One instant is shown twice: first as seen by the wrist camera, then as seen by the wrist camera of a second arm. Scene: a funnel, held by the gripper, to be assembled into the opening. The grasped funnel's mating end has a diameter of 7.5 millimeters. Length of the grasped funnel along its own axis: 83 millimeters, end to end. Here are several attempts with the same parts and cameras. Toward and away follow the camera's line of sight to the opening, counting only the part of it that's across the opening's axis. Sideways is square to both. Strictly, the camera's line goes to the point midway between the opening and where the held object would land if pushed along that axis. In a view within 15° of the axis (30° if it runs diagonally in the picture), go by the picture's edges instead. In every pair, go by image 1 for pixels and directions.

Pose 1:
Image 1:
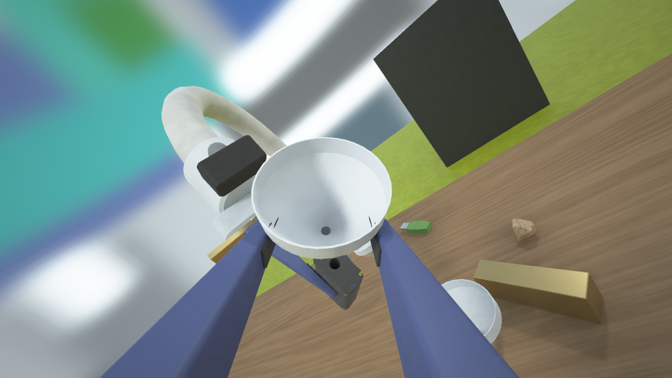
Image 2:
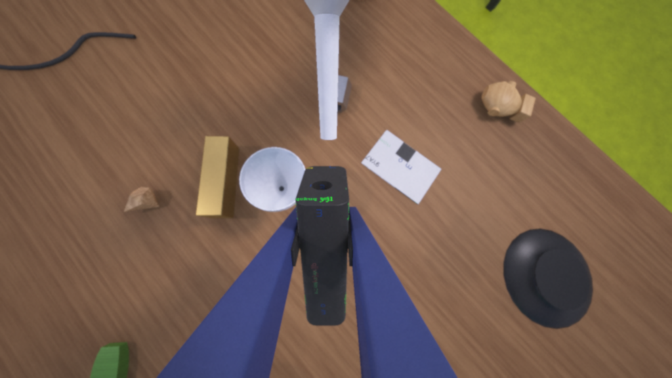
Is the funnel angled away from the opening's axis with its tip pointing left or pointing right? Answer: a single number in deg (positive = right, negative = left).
0
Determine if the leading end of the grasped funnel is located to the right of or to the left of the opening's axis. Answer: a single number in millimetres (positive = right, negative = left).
-5.0
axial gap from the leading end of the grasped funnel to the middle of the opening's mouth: 21.8 mm

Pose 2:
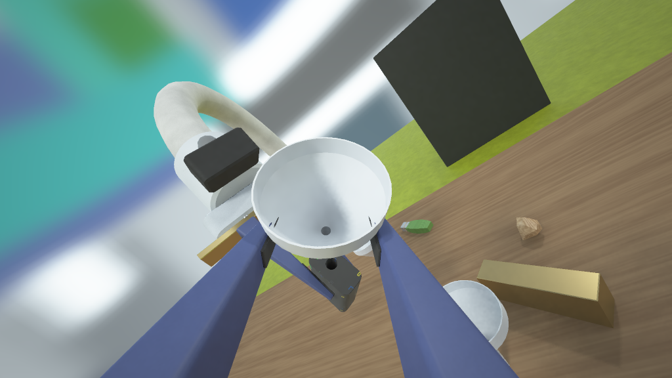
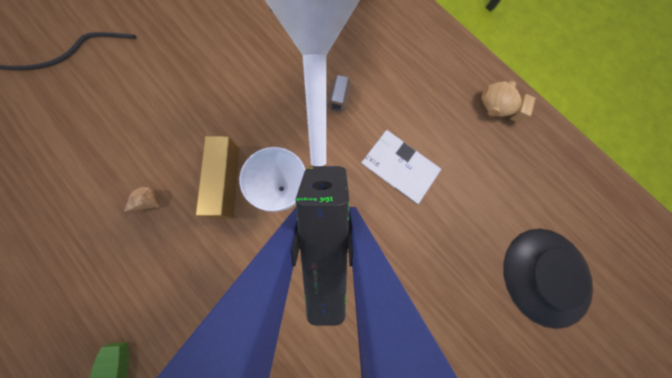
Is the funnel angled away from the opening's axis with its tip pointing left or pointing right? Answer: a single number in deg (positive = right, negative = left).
0
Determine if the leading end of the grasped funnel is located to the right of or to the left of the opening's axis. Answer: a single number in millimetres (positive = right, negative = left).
-2.3
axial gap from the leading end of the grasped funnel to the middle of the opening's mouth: 11.7 mm

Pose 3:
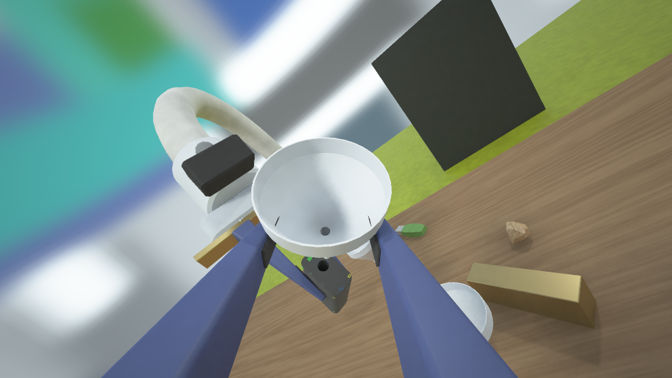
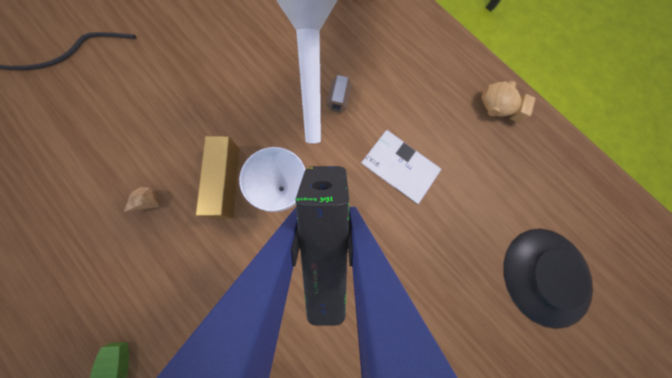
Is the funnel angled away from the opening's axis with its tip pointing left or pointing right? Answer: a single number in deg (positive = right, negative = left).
0
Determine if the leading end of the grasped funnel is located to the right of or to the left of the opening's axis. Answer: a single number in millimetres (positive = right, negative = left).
3.4
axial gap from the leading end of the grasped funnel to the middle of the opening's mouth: 19.1 mm

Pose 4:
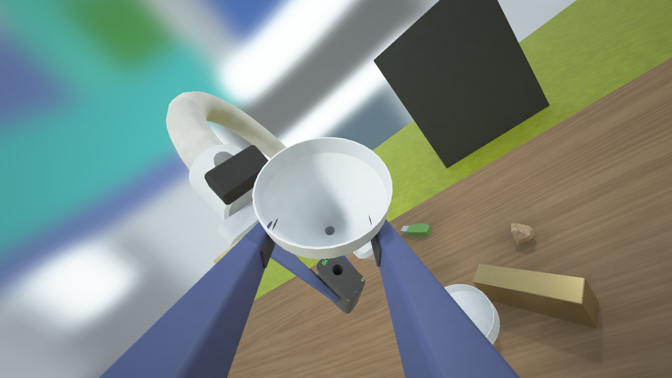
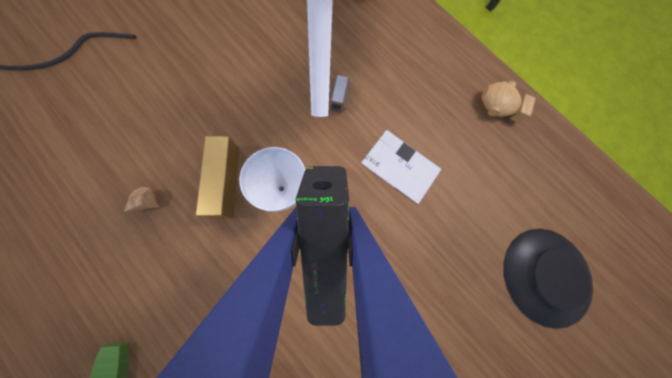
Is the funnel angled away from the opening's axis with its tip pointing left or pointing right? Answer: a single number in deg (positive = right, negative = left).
3
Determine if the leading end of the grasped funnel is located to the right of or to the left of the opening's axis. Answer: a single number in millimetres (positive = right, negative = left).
-3.1
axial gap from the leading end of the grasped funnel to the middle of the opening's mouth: 30.0 mm

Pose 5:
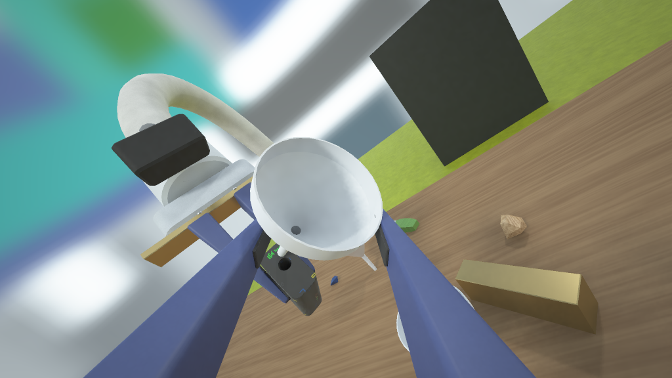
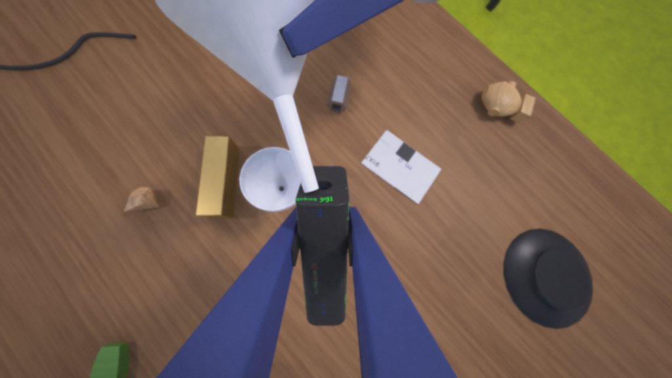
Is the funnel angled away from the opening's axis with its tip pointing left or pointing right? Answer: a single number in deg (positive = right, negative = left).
-20
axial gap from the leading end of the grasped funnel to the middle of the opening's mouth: 1.4 mm

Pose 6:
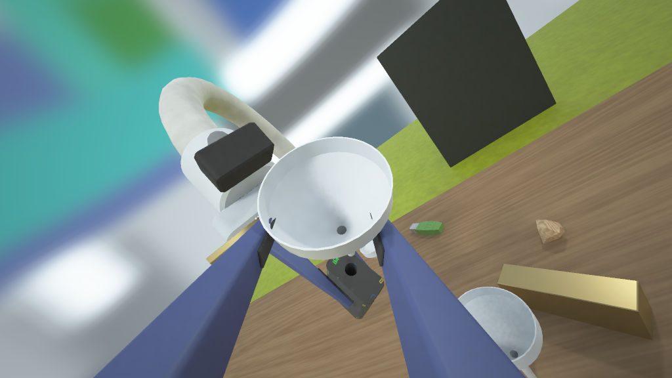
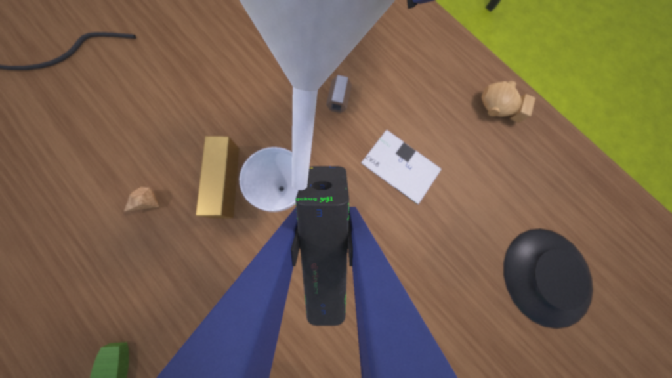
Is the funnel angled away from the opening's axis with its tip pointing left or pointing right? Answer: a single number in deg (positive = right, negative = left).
11
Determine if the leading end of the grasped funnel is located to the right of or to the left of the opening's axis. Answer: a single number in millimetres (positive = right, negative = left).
-1.8
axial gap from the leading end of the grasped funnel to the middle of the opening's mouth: 3.4 mm
